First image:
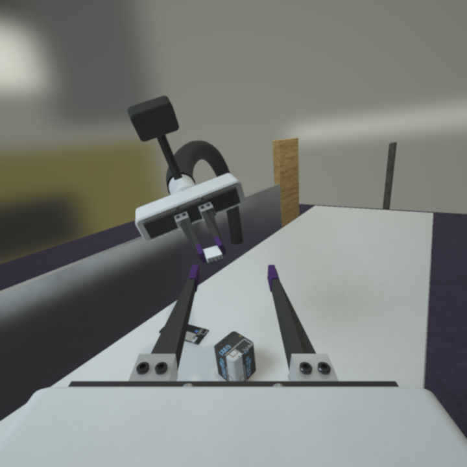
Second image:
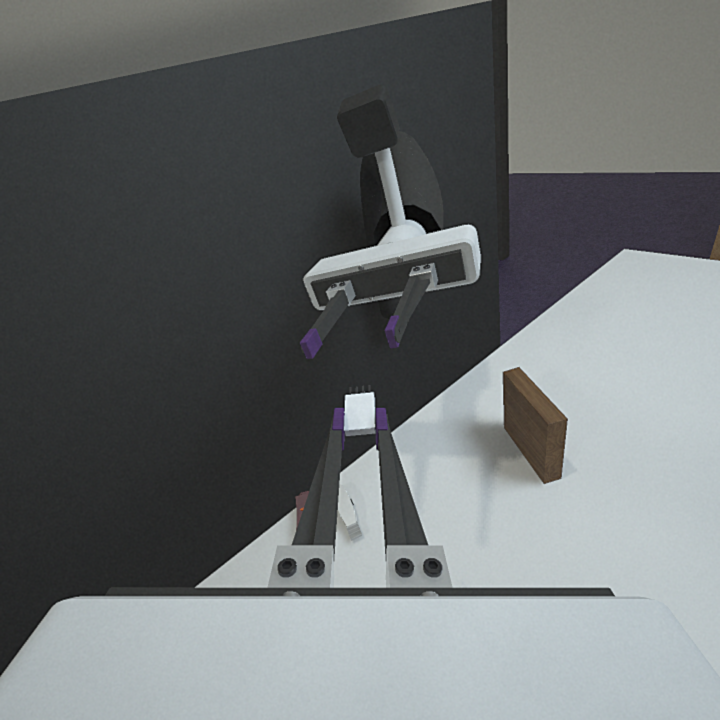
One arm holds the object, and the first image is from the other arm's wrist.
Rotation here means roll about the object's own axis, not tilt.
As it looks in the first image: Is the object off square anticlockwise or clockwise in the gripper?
Clockwise
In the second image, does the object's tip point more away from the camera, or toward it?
Away
